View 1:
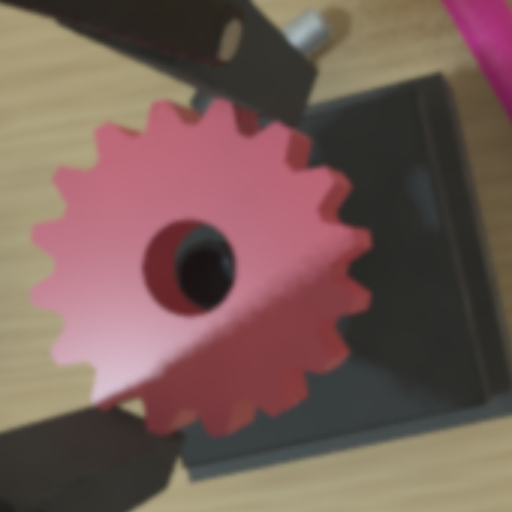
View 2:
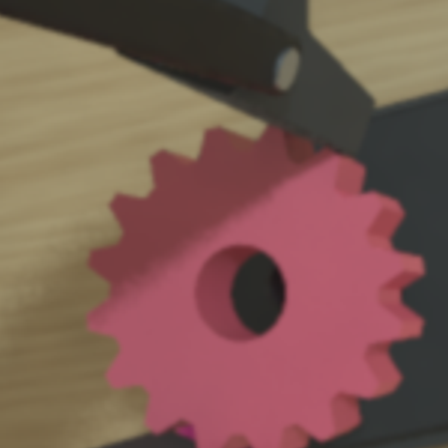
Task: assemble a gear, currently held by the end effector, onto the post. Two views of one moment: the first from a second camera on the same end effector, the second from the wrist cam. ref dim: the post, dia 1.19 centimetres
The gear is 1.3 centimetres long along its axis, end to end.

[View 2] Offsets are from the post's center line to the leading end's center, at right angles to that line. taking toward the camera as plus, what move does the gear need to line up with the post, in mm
+3 mm
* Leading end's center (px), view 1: (217, 267)
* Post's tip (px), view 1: (205, 276)
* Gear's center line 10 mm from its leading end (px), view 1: (196, 267)
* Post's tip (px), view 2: (296, 284)
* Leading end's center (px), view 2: (273, 293)
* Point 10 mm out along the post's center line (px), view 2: (275, 283)
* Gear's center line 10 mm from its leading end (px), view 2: (248, 293)
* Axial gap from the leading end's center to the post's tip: 3 mm
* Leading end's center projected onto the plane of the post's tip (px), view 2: (278, 293)
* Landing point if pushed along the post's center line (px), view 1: (223, 267)
